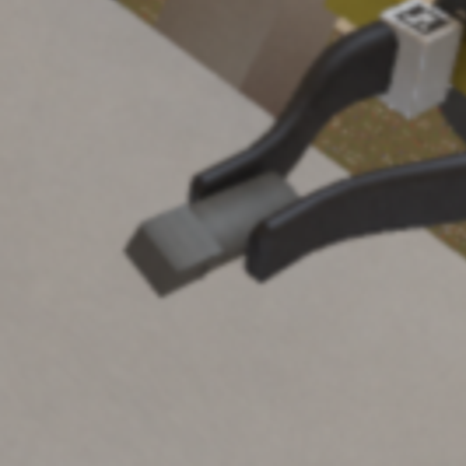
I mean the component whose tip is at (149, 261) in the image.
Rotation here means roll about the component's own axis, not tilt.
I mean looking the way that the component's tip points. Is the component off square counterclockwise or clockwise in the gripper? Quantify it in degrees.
counterclockwise, 19°
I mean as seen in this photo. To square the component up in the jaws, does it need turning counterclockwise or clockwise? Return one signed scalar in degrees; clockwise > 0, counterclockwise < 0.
-19
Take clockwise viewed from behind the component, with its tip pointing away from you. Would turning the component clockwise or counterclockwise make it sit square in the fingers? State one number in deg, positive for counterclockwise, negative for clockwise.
-19
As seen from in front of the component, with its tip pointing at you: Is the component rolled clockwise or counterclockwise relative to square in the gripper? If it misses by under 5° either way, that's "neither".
clockwise
